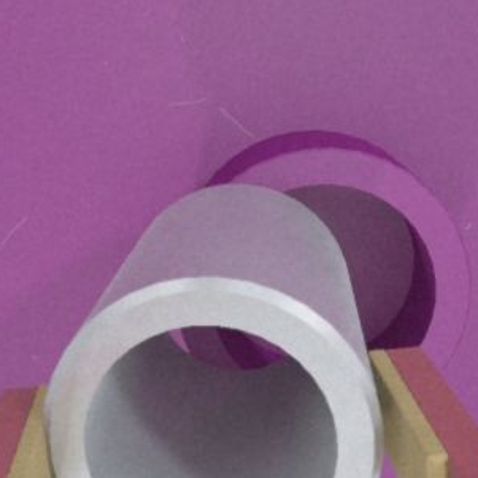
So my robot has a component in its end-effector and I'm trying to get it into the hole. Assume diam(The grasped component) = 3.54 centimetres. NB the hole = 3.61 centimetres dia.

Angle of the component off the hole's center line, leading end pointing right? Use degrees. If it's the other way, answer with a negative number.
3

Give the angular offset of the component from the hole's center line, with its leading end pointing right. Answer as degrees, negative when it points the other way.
3

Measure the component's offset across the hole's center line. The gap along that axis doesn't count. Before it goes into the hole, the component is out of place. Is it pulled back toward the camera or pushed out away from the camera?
Pulled back

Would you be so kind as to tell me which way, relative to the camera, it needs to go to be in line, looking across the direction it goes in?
Away from the camera

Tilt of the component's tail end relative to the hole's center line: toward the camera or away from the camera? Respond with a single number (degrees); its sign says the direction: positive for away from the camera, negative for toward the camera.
-1

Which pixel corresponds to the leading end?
(237, 293)

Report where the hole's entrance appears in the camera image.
(322, 295)

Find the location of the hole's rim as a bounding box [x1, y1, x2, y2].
[210, 184, 435, 399]

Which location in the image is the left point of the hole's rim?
(211, 313)

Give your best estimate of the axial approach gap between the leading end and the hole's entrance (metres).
0.0012 m

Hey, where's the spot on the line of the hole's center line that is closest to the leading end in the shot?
(322, 297)

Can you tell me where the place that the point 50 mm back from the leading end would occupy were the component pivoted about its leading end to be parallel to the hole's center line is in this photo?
(240, 427)

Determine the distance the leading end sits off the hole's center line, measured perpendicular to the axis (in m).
0.0136 m
